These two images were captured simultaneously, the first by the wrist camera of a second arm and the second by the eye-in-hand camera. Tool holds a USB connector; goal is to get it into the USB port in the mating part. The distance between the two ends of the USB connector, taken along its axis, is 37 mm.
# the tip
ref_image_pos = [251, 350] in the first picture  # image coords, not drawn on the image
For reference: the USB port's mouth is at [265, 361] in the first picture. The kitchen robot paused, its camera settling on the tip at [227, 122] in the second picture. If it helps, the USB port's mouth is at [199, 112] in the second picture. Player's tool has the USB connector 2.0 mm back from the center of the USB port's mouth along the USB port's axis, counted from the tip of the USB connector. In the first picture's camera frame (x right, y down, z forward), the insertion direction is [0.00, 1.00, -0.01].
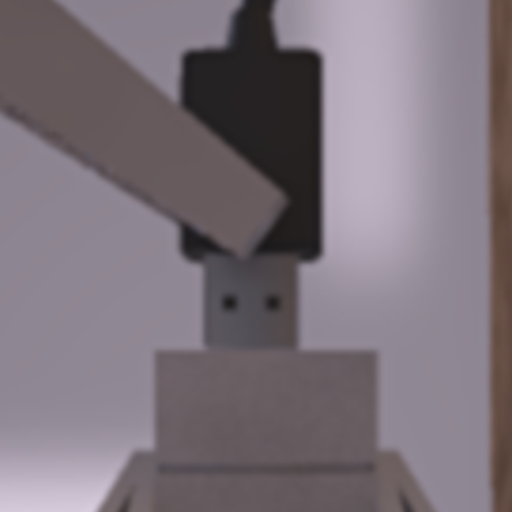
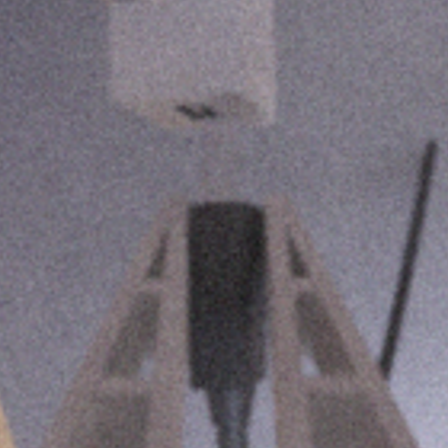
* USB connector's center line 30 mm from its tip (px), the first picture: [251, 117]
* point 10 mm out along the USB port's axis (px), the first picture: [265, 280]
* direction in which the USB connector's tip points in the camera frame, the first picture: [0.00, 1.00, -0.01]
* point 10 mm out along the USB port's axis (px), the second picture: [200, 180]
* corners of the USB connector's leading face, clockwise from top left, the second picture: [202, 116], [234, 115], [250, 128], [221, 130]
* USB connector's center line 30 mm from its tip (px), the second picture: [229, 332]
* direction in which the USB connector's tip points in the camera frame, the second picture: [-0.01, -1.00, 0.03]
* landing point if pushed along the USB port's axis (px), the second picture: [227, 109]
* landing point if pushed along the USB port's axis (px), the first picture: [251, 366]
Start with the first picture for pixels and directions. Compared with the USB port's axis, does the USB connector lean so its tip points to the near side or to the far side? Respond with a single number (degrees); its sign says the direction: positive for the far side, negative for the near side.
0
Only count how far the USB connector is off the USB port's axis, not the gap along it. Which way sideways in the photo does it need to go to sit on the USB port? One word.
right
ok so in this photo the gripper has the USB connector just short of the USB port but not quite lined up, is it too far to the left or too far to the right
too far to the left
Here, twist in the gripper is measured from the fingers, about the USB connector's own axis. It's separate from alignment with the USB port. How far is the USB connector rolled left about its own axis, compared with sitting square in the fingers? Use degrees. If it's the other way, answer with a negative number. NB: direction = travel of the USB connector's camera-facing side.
-12
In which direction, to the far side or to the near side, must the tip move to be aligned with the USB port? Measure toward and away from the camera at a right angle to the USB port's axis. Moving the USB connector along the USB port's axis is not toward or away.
near side
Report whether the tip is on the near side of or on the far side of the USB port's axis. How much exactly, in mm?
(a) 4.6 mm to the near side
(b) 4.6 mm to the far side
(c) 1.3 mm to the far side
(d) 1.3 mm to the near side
b
